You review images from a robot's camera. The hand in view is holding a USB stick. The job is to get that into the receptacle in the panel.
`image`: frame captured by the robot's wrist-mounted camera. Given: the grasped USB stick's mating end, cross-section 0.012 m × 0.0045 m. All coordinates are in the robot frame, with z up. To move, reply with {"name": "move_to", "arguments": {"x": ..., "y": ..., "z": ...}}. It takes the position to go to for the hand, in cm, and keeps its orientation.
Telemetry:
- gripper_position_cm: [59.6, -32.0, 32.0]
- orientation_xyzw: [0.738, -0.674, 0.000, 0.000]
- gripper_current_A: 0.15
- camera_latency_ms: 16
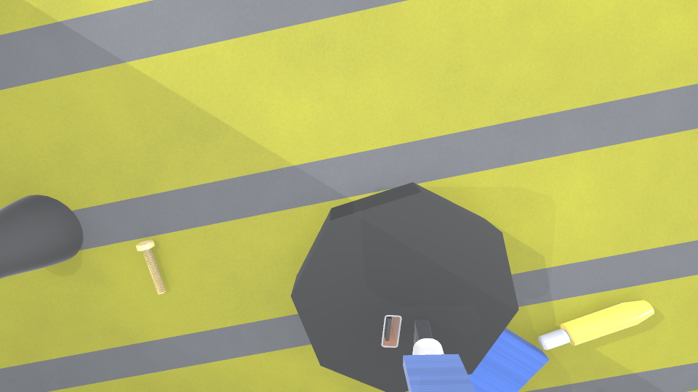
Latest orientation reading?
[0.738, -0.674, 0.000, 0.000]
